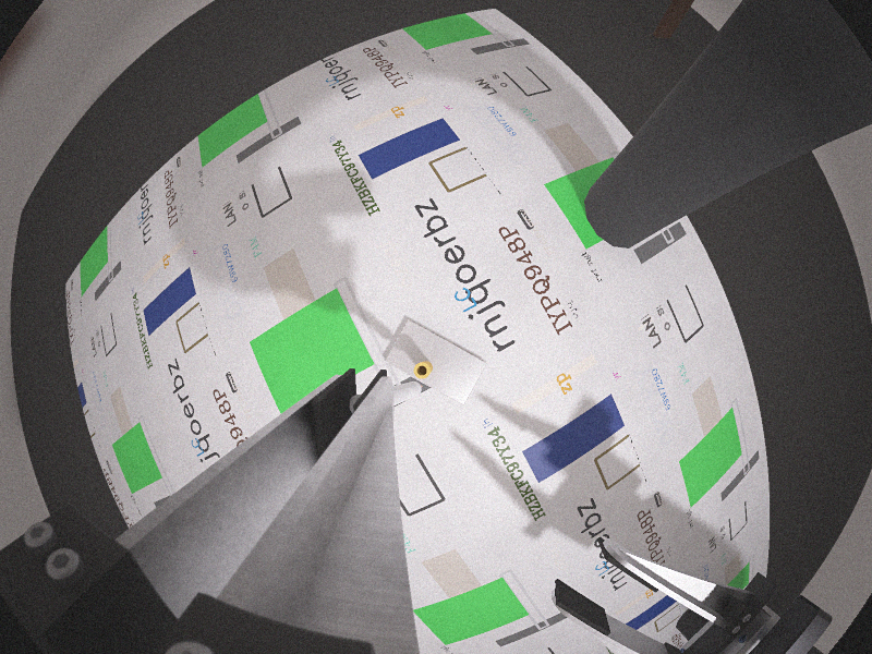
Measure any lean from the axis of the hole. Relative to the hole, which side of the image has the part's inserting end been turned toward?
Right
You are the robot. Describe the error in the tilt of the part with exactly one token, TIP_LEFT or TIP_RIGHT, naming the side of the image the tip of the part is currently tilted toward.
TIP_RIGHT
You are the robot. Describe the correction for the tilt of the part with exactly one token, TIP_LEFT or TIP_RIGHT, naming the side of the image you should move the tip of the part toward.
TIP_LEFT
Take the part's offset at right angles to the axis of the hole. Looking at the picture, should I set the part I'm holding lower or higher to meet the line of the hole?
higher
